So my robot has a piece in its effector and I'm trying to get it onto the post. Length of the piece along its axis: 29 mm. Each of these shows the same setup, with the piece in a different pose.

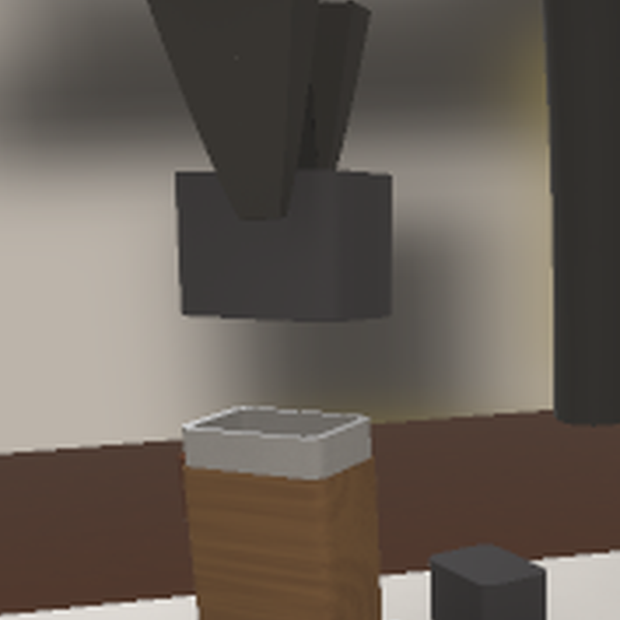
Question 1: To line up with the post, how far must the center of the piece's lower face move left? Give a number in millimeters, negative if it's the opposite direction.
4.0
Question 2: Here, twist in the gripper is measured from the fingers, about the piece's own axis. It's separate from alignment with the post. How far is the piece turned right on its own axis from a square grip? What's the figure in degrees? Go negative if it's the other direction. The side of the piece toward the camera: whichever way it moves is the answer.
-22
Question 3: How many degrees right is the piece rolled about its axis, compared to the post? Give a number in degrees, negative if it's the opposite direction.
-1
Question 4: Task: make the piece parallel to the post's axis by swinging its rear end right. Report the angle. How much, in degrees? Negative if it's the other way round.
-3
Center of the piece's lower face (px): [286, 315]

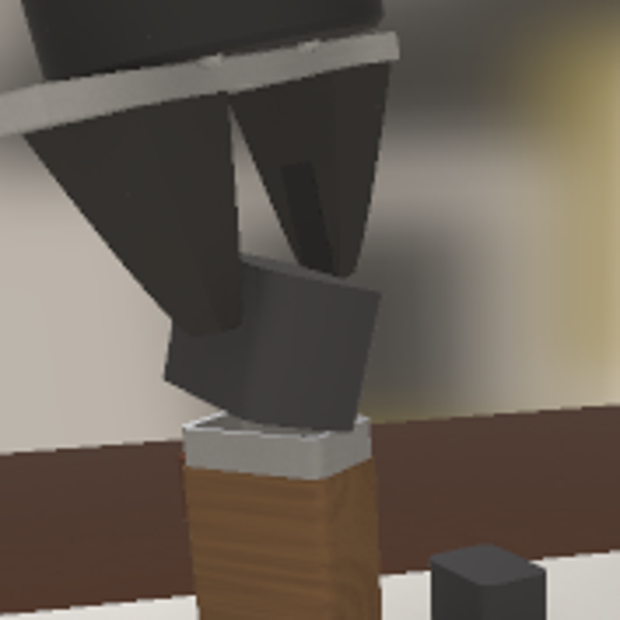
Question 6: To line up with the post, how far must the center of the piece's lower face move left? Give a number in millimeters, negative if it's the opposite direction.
-4.0
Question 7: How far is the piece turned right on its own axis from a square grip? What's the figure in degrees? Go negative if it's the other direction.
-28
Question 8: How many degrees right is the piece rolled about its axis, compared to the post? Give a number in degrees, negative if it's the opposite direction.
-25
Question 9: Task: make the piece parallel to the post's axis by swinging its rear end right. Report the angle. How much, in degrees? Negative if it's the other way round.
-15
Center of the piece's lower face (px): [256, 404]

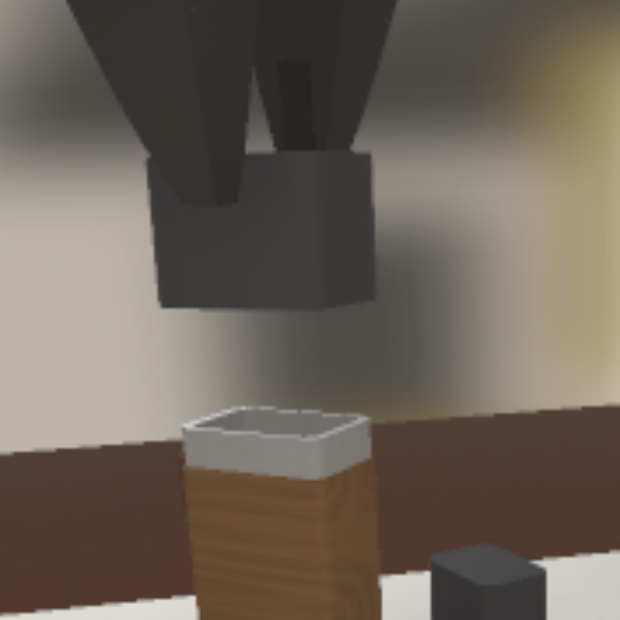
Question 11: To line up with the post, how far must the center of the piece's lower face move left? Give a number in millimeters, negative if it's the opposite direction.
0.4
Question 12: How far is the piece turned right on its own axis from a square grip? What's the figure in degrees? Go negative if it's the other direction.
0
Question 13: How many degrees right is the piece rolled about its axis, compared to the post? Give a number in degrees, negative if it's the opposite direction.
1
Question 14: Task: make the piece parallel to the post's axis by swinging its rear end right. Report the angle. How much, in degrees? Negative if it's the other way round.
0
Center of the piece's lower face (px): [268, 303]

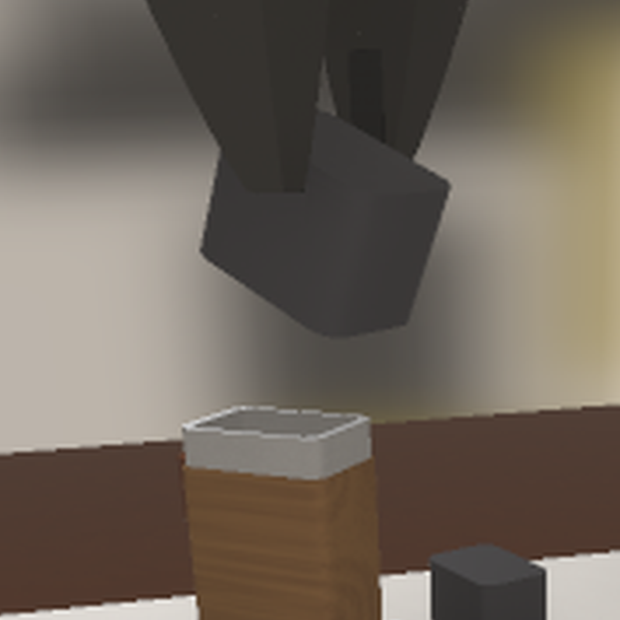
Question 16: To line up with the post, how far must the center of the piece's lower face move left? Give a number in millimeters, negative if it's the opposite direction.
8.2
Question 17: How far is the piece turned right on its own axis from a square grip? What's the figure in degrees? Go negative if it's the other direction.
-10
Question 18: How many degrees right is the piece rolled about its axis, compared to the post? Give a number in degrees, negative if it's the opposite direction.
-11
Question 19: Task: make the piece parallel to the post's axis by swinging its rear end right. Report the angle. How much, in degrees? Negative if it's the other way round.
-17
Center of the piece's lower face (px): [304, 286]
